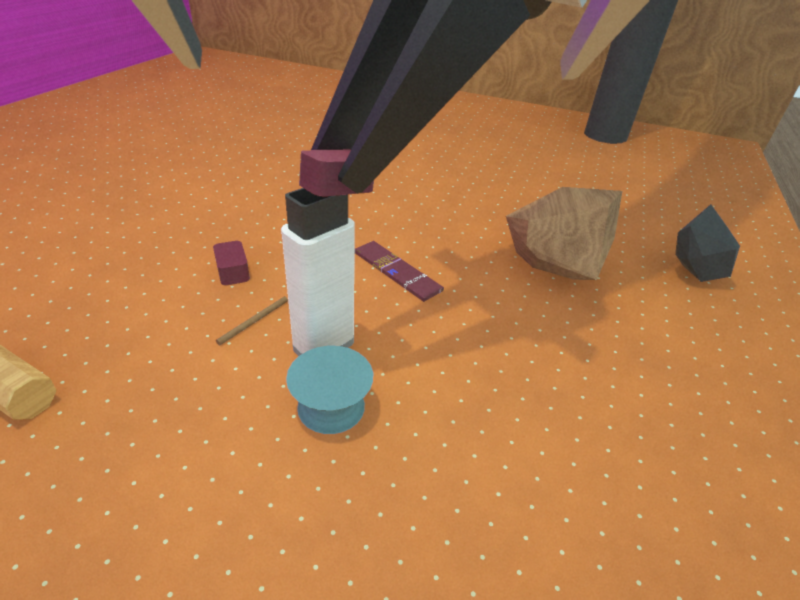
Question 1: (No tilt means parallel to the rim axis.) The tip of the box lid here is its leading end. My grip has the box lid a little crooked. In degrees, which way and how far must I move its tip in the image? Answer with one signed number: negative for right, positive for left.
-6°

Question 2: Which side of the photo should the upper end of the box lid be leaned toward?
The left.

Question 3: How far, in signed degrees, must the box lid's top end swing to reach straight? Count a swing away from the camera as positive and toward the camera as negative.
-11°

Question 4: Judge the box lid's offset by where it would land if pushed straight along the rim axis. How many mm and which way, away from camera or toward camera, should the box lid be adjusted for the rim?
8.5 mm away from the camera.

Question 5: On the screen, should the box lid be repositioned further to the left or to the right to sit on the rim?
It should be repositioned further to the left.

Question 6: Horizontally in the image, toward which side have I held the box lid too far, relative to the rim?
The right.

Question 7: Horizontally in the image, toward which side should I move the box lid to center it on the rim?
The left.
